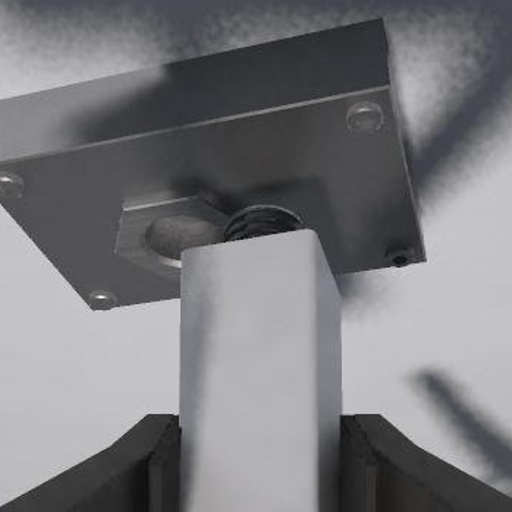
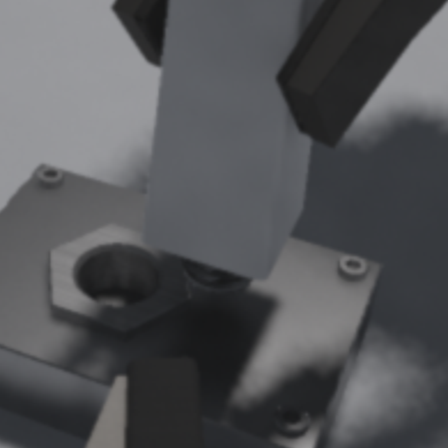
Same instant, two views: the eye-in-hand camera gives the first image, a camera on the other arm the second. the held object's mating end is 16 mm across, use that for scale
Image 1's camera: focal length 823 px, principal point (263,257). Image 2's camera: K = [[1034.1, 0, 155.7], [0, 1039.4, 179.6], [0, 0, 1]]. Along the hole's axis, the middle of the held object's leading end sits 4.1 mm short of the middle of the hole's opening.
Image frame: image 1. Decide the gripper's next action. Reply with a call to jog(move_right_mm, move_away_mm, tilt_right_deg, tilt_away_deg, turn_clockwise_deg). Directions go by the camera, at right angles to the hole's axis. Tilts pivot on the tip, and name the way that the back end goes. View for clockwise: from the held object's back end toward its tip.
jog(-16.2, 12.0, 0, 0, 0)
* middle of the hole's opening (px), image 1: (183,243)
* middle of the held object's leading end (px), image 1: (264,227)
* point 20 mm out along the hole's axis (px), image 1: (177,324)
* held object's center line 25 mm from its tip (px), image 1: (264,337)
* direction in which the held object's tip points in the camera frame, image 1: [0.00, -0.82, 0.58]
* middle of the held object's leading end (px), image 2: (218,268)
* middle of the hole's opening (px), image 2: (118,273)
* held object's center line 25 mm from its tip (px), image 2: (230,168)
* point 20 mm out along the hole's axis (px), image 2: (120,195)
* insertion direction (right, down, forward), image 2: [-0.04, 0.79, 0.61]
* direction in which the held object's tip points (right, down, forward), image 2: [-0.05, 0.79, 0.61]
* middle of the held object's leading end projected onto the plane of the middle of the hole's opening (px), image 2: (216,283)
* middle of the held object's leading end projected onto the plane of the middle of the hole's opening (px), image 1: (264,211)
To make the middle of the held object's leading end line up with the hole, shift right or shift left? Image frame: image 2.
left
